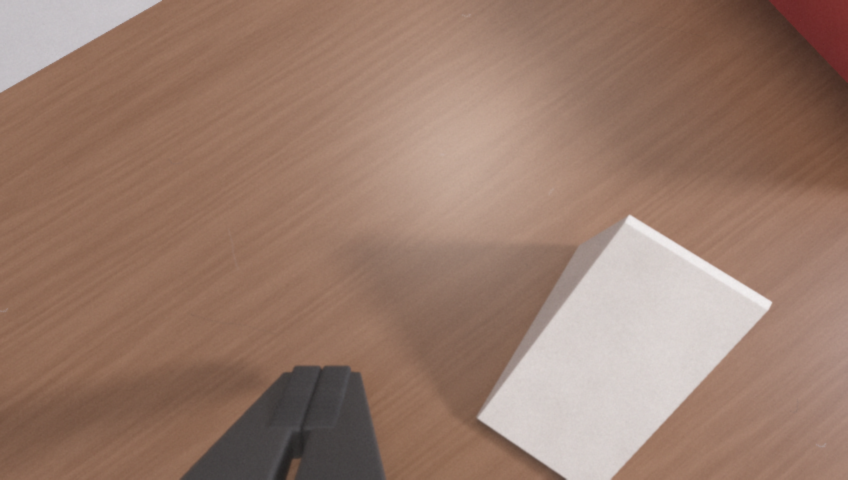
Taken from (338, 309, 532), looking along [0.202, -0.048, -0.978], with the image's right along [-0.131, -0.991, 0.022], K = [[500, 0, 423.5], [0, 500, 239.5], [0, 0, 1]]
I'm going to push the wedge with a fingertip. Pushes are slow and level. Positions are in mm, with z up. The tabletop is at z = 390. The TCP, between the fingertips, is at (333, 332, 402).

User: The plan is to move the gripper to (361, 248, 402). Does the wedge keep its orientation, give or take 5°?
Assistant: No
